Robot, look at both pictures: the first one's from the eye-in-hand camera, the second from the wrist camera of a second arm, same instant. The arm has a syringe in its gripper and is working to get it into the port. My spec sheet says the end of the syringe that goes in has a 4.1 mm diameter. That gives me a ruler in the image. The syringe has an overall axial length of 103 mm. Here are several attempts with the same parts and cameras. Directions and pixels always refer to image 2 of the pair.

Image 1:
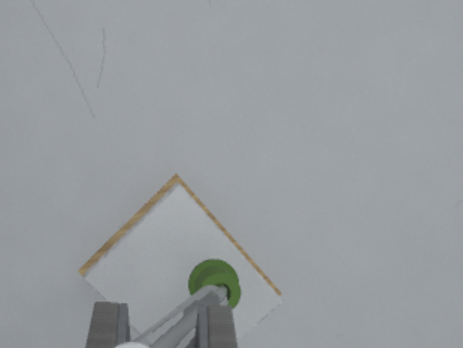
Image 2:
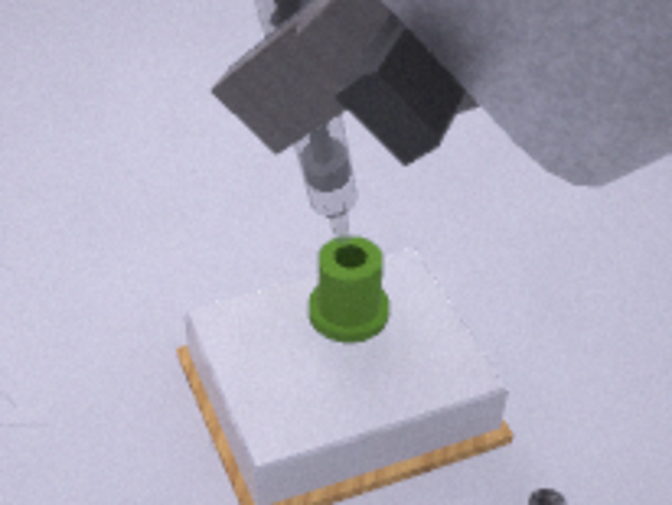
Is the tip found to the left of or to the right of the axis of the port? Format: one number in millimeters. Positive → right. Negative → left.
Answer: -1.8
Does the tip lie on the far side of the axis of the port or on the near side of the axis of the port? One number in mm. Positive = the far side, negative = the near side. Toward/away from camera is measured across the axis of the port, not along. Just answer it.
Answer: 0.5
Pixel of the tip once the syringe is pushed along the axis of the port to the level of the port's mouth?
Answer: (342, 254)

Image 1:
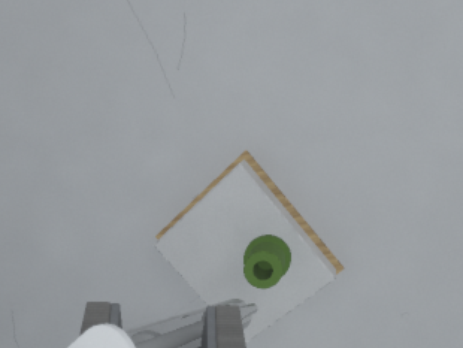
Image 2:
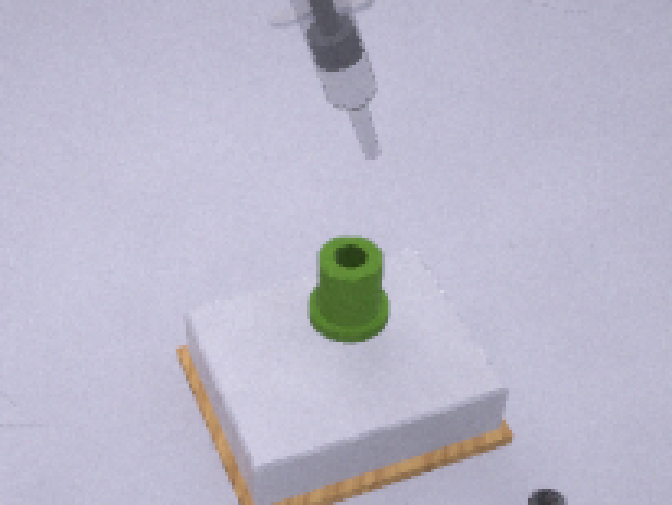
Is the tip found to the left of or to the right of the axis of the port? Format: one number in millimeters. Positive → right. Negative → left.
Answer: 3.5
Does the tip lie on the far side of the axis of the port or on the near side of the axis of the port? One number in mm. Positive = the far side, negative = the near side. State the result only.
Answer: -1.0
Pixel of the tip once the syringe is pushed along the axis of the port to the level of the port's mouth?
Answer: (367, 260)

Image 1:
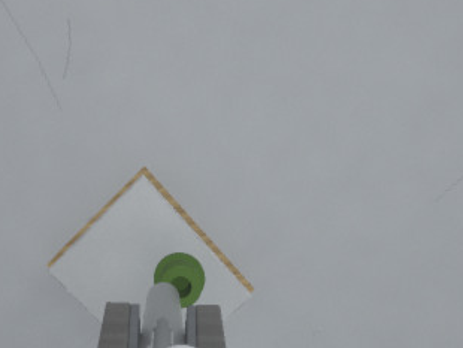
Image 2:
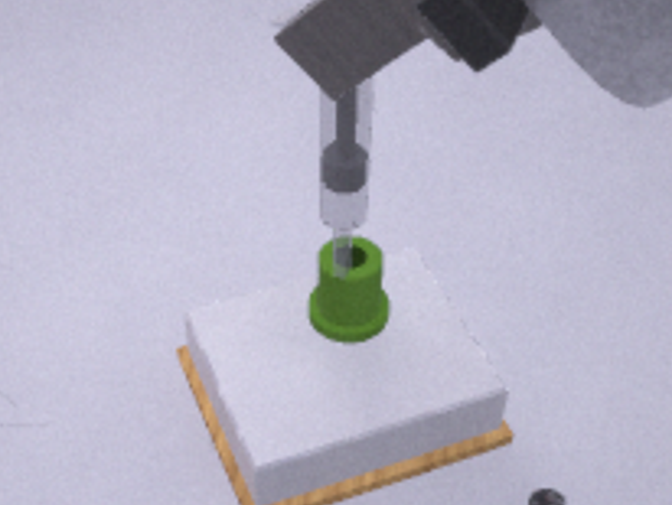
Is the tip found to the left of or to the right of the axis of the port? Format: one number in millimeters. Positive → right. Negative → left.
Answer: -1.8
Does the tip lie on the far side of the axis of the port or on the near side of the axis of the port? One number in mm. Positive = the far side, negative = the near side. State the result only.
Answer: -5.1
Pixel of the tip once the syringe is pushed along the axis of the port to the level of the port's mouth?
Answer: (341, 273)

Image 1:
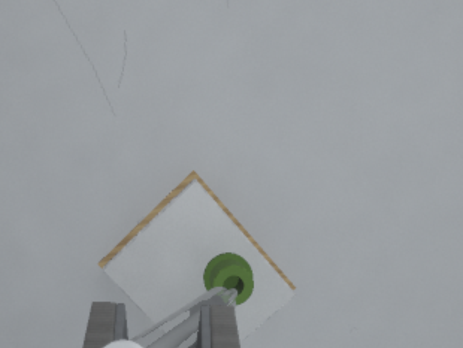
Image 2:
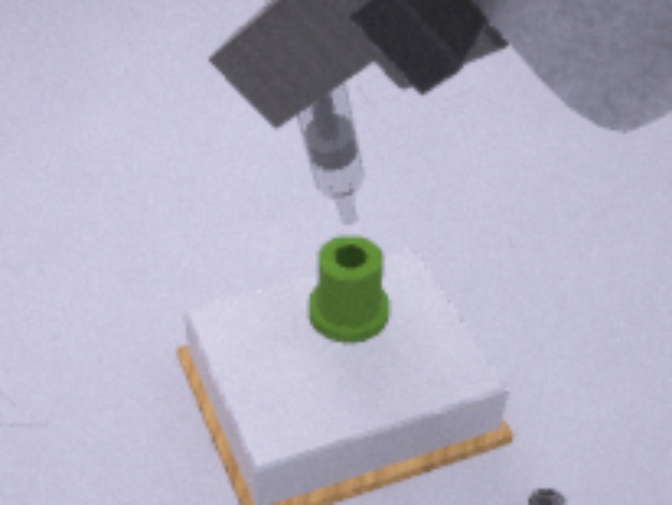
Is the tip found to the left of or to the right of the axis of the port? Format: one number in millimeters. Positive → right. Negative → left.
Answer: -0.6
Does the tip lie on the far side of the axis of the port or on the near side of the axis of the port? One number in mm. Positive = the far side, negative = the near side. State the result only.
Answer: -1.7
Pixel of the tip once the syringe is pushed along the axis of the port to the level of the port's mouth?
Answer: (347, 262)
